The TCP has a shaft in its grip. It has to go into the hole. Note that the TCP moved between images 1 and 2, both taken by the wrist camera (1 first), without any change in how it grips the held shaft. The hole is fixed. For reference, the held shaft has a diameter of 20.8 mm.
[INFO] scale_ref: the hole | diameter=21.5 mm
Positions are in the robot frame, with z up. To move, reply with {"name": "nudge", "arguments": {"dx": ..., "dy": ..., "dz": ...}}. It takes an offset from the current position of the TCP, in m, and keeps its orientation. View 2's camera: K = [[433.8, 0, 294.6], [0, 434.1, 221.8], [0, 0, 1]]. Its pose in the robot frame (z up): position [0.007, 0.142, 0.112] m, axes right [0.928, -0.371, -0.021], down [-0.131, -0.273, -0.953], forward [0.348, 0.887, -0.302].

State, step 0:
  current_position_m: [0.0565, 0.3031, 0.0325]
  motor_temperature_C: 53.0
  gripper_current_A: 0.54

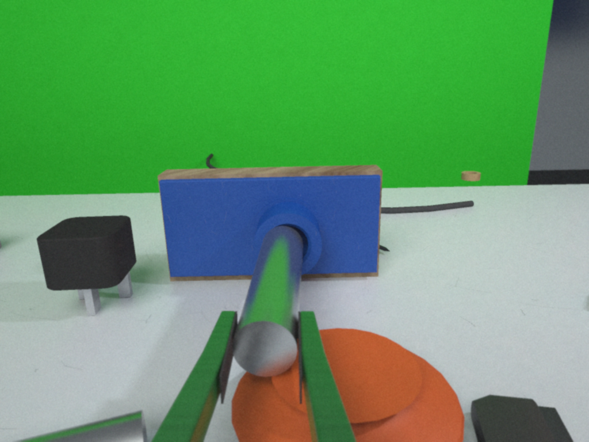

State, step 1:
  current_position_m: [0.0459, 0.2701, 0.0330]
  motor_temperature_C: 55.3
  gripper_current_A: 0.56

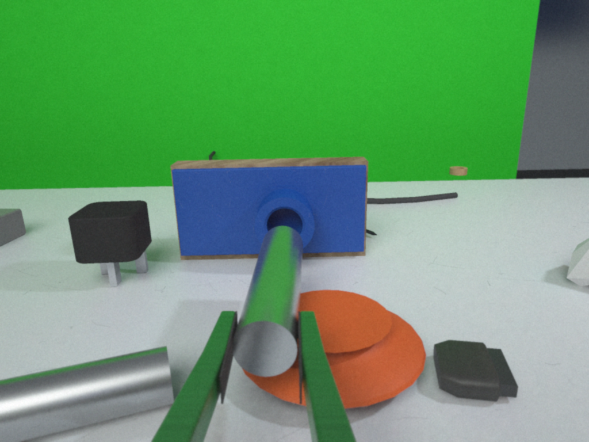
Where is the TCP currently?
[0.0459, 0.2701, 0.0330]

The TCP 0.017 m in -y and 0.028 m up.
{"name": "nudge", "arguments": {"dx": 0.0000, "dy": -0.0170, "dz": 0.0280}}
